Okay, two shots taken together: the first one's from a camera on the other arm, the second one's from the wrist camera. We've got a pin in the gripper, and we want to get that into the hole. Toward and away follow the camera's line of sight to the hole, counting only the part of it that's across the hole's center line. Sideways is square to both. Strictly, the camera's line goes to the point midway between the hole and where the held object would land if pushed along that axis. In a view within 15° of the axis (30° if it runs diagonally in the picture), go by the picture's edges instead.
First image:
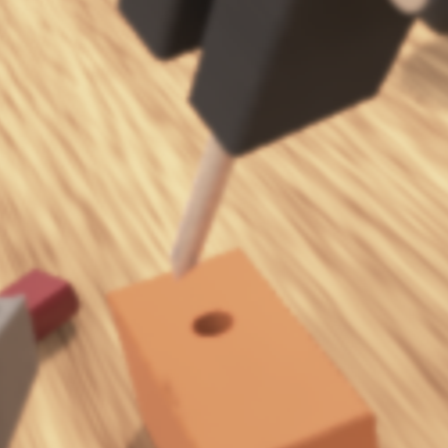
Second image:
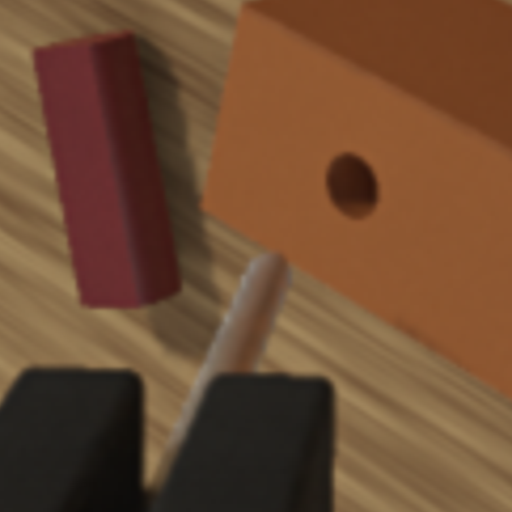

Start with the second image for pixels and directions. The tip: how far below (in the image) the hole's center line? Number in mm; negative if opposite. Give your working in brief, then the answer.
Tip at [279, 253], hole at [352, 186]
Gap along the axis ≈ 10.9 mm
Pushed straight in, it lands at [349, 224]
Its miss has a component of 33.8 px toward the bottom of the picture
Scale that way ≈ 9.56 px/mm
Offset = 33.8 / 9.56 = 3.5 mm
Answer: +3.5
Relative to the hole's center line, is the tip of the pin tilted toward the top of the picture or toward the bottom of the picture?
up
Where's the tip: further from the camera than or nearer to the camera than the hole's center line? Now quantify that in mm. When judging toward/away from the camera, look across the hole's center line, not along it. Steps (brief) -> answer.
The second image: tip at [279, 253], hole at [352, 186]
The first image: tip at [176, 279], hole at [213, 323]
Let g be the gap along the axis, d the offset away from the second image's camera, and s the offset downward in the second image
s ≈ 3.5 mm
In the second image it looks 9.2 mm out along the axis: 0.69 g + 0.73 d - 0.01 s = 9.2
In the first image it looks -4.0 mm across the axis (right is positive): -0.83 d - 0.55 s = -4.0
Solving: g = 10.7 mm, d = 2.5 mm
Answer: further, 2.5 mm
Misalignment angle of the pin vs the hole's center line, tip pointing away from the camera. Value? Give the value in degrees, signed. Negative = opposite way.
+31
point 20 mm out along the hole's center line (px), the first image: [189, 220]
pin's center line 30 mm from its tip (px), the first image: [214, 172]
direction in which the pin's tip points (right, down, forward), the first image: [-0.32, 0.45, 0.83]
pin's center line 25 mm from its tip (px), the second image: [240, 345]
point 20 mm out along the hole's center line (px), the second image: [219, 239]
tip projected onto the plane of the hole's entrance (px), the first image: [190, 334]
